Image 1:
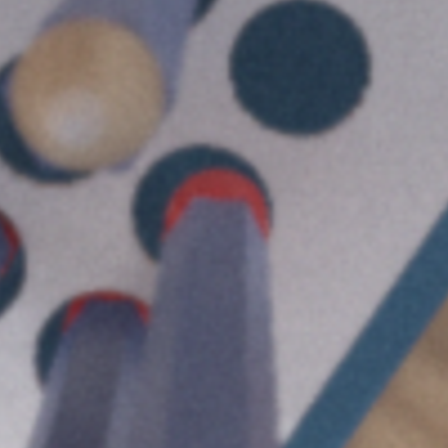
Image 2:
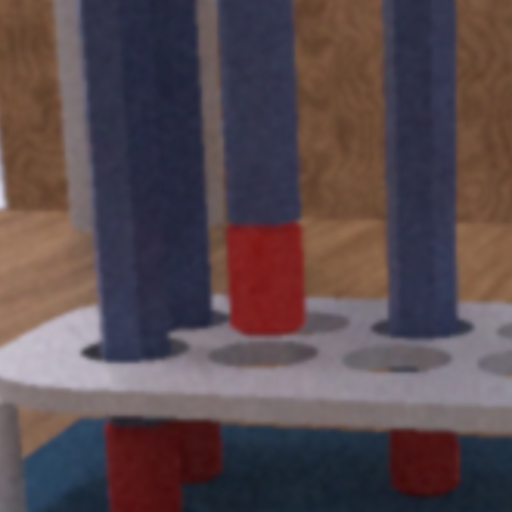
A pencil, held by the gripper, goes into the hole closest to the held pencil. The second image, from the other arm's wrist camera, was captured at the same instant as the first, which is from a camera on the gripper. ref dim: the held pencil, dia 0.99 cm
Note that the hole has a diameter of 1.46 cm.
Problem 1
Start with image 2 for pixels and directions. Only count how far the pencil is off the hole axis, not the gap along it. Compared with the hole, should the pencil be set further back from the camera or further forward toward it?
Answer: Further back
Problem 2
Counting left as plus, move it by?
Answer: 0.8 mm
